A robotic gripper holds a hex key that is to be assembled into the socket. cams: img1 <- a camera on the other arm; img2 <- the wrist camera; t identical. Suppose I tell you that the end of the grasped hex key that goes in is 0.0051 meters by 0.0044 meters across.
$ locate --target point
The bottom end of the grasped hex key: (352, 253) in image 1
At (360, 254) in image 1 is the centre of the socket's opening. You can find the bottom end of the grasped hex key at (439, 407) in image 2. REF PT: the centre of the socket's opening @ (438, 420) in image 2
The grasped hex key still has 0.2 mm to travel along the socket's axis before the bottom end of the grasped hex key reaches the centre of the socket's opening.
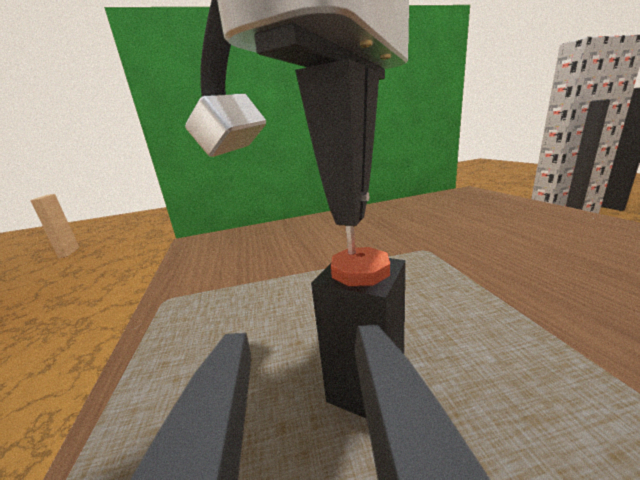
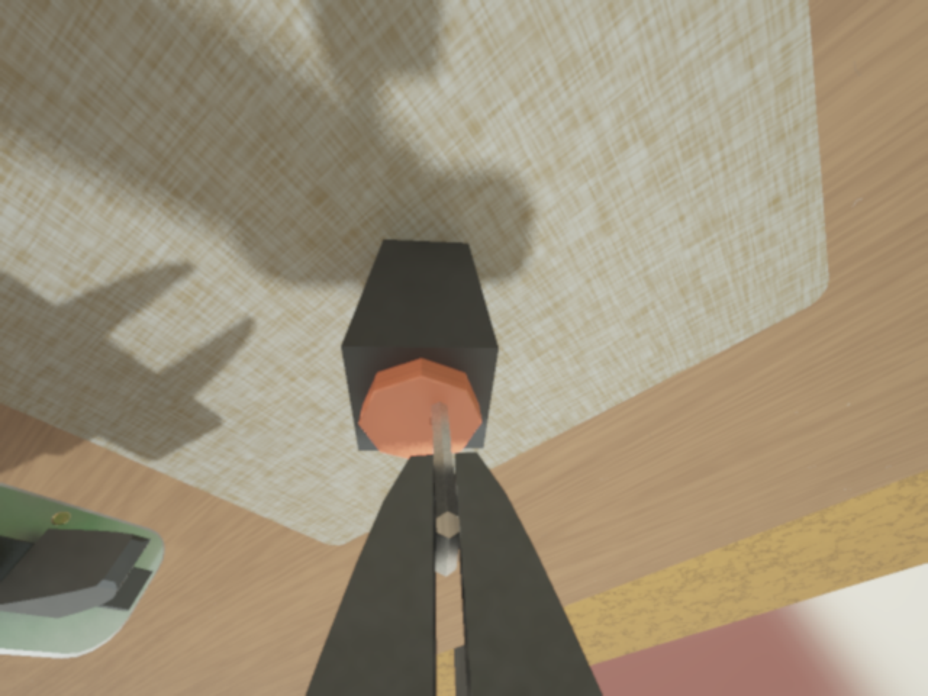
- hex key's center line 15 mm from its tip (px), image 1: (350, 230)
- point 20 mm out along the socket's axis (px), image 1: (359, 223)
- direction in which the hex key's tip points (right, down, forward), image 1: [0.11, 0.94, 0.33]
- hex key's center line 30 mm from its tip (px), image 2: (446, 508)
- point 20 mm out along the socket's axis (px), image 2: (440, 482)
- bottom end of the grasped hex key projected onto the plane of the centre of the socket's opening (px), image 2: (439, 407)
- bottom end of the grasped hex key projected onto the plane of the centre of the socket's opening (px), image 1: (352, 253)
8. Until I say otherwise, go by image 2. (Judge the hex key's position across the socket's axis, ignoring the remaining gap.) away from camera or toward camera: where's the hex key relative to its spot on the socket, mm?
toward camera, 6 mm
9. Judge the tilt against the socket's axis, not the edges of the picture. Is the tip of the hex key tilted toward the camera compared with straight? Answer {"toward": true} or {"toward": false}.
{"toward": false}
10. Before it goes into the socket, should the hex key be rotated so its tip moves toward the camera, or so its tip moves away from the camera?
It should be rotated so its tip moves toward the camera.
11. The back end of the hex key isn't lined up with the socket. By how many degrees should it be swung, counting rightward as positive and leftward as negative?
-2°
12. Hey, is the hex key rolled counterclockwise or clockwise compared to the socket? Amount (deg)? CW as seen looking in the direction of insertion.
Unclear from this view: somewhere between 22 degrees clockwise and 6 degrees counterclockwise. I'd look again from closer, or from another side.
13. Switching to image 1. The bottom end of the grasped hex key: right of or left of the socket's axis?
left
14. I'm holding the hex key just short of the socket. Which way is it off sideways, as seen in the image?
Left.
